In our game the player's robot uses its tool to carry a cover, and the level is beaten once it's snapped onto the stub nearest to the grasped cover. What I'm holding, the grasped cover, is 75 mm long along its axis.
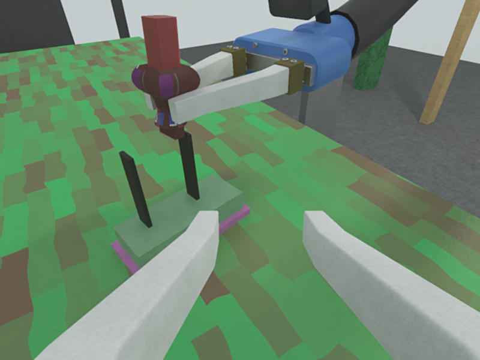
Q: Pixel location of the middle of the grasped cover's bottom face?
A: x=172, y=134

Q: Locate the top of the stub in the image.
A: x=183, y=130

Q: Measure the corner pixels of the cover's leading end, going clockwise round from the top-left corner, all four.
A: x=159, y=131, x=169, y=128, x=185, y=136, x=175, y=140

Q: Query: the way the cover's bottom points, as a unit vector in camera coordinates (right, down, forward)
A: [-0.03, 0.83, 0.56]

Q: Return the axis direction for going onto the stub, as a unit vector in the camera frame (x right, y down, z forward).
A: [0.02, 0.80, 0.60]

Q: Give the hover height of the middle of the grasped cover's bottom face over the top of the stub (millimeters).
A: 0 mm

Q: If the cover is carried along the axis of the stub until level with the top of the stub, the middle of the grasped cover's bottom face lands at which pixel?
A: x=172, y=134

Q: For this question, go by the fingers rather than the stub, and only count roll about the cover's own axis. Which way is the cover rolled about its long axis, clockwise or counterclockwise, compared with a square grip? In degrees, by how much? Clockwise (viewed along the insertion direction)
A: Counterclockwise, 2.7 degrees

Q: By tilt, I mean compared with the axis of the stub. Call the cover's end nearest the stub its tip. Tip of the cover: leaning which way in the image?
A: Left

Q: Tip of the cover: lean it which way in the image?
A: Right

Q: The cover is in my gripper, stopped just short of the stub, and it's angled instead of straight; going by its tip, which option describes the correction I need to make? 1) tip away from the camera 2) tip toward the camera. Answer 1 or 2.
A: 1

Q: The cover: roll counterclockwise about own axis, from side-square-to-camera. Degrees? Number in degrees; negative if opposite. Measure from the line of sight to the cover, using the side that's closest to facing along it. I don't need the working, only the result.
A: 32.9

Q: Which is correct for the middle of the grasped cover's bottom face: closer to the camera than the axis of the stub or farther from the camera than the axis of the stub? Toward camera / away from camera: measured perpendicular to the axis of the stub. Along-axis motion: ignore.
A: Closer

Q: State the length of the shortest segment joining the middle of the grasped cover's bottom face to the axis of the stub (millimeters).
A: 9 mm
